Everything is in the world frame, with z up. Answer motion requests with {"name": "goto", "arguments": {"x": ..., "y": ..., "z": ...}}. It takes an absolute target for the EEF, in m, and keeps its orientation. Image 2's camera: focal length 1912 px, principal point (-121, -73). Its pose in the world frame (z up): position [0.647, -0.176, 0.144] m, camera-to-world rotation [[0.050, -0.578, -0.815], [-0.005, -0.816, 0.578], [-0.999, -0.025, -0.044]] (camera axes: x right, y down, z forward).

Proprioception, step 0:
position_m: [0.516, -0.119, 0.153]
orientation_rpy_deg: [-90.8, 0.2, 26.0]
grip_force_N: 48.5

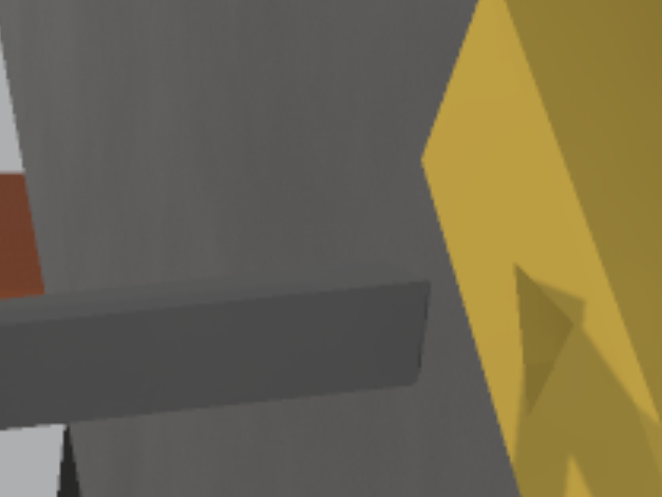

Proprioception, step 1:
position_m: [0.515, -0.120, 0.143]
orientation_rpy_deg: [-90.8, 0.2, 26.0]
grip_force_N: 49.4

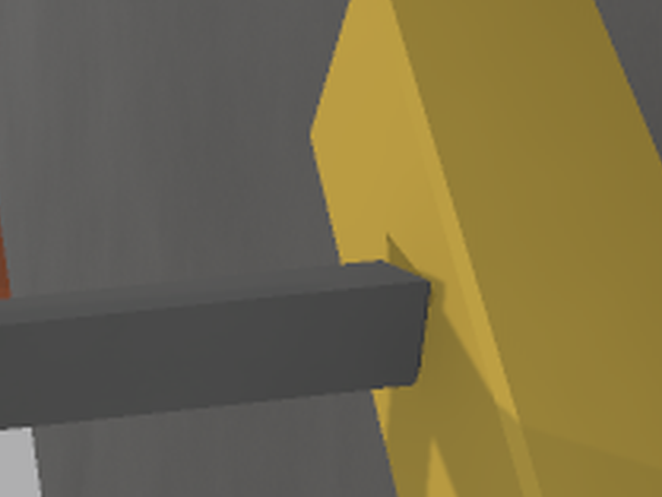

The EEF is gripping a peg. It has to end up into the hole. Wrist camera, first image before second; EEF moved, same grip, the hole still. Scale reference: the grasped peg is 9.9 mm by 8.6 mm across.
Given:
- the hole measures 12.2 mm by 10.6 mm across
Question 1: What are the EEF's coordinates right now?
[0.515, -0.120, 0.143]
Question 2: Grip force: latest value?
49.4 N
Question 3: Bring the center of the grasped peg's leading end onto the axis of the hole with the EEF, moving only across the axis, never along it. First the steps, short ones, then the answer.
Now at [0.515, -0.120, 0.143]
Move by [-0.004, 0.002, 0.000]
x: 0.515 - 0.004 = 0.511
y: -0.120 + 0.002 = -0.118
z: 0.143 + 0.000 = 0.143
So: {"name": "goto", "arguments": {"x": 0.511, "y": -0.118, "z": 0.143}}
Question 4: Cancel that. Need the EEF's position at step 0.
[0.516, -0.119, 0.153]
